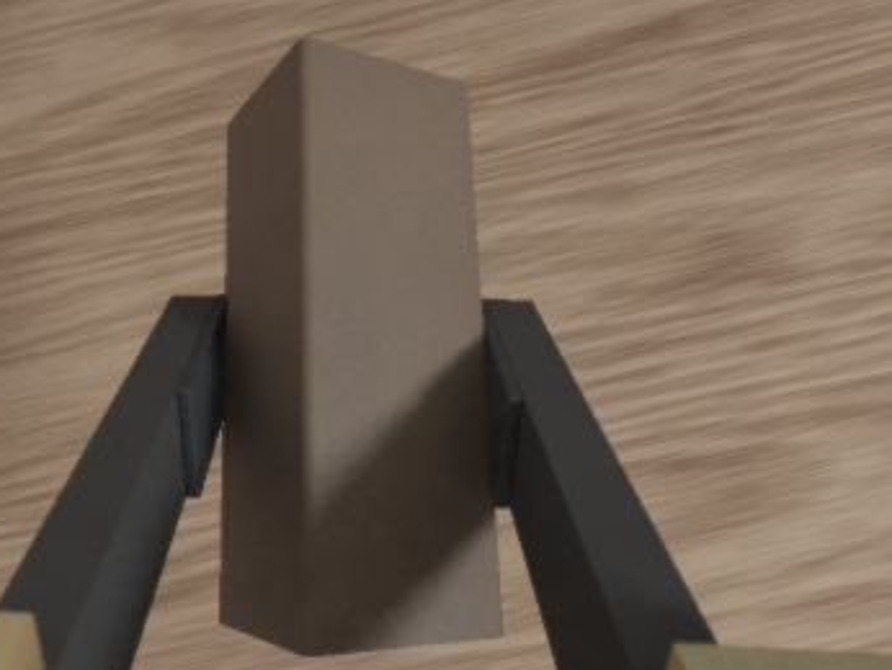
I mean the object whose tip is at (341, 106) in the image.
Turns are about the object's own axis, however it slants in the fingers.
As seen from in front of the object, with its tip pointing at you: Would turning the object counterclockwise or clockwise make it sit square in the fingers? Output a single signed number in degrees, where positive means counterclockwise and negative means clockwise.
-30
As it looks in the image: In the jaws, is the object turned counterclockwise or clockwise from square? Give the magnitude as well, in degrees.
30 degrees clockwise
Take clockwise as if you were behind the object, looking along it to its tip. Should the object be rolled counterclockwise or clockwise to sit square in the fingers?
Counterclockwise
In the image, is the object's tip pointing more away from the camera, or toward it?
Away
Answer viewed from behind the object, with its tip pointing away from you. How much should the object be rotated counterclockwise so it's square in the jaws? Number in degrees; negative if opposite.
30
